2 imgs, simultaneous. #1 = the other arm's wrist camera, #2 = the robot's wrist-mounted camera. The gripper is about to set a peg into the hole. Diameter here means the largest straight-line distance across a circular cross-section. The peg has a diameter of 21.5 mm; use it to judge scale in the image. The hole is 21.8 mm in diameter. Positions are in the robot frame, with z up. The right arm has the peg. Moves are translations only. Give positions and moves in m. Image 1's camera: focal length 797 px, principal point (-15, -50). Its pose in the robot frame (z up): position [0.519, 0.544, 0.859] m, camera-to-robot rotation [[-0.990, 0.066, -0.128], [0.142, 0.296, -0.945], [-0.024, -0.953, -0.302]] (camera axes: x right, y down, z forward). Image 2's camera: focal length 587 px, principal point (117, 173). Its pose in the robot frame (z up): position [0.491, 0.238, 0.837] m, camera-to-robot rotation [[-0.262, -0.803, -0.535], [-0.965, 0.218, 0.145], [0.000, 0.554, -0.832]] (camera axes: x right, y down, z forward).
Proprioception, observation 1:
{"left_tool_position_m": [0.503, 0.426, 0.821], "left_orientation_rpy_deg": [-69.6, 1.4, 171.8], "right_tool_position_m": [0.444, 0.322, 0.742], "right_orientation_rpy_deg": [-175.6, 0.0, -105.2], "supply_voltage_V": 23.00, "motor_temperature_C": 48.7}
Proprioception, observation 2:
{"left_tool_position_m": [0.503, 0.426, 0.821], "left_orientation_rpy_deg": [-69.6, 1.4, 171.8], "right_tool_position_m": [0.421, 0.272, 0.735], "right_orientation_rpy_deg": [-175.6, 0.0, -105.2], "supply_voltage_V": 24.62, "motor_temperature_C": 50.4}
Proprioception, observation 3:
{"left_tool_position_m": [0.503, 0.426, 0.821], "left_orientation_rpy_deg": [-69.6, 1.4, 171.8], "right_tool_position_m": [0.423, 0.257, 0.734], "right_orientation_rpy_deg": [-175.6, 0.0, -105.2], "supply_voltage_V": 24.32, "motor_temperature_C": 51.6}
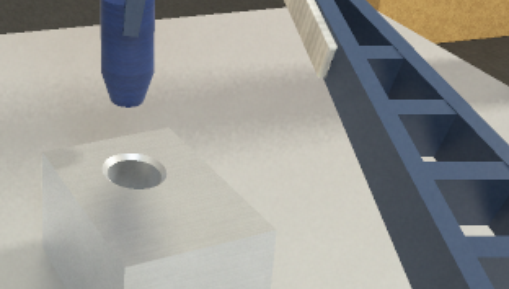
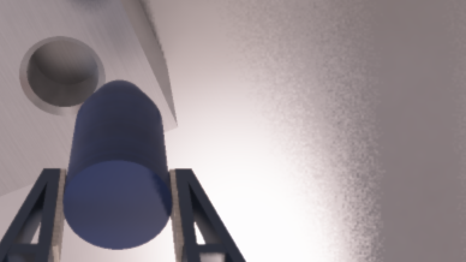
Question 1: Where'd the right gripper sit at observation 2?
[0.421, 0.272, 0.735]

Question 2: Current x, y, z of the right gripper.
[0.423, 0.257, 0.734]

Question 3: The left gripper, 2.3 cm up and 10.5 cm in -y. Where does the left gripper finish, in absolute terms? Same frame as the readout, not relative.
[0.503, 0.321, 0.844]
